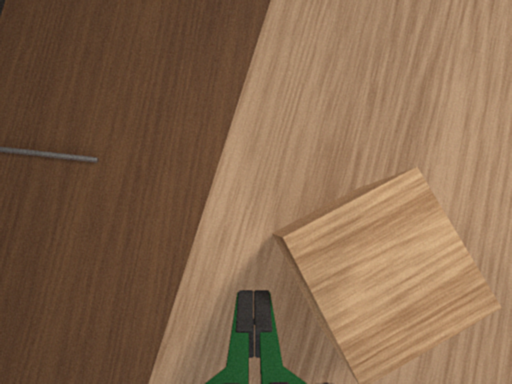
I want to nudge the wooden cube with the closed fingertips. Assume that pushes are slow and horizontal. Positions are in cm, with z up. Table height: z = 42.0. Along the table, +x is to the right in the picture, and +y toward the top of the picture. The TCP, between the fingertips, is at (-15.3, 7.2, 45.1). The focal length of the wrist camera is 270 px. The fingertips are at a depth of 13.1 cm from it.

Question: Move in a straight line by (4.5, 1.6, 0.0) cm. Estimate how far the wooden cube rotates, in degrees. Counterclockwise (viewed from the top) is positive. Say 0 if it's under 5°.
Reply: 0

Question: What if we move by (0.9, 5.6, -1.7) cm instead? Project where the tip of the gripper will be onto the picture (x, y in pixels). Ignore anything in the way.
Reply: (269, 193)

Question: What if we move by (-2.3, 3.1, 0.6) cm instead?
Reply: (205, 238)
